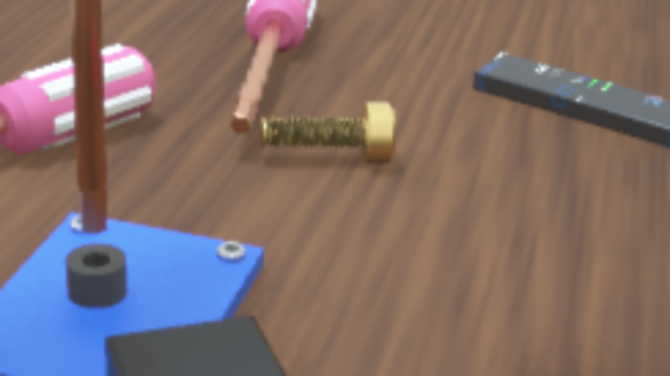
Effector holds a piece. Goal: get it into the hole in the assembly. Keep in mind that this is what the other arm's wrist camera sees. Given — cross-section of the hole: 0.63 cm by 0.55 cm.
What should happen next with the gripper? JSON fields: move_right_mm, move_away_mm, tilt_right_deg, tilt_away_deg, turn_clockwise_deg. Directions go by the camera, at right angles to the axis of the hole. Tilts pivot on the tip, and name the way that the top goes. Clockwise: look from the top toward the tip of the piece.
{"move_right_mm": 0.0, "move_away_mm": 0.1, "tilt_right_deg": 0, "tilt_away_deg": 0, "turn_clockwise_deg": 0}
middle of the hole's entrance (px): (95,258)
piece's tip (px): (94,228)
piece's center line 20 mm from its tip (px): (90,136)
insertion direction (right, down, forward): [-0.01, 0.85, 0.53]
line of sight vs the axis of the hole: 59 degrees
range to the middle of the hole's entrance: 23.7 cm
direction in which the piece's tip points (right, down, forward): [-0.01, 0.85, 0.53]
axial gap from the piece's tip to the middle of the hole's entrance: 7 mm
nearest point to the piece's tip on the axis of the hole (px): (94,228)
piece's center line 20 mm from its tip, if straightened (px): (90,135)
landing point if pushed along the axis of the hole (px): (95,258)
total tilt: 0 degrees
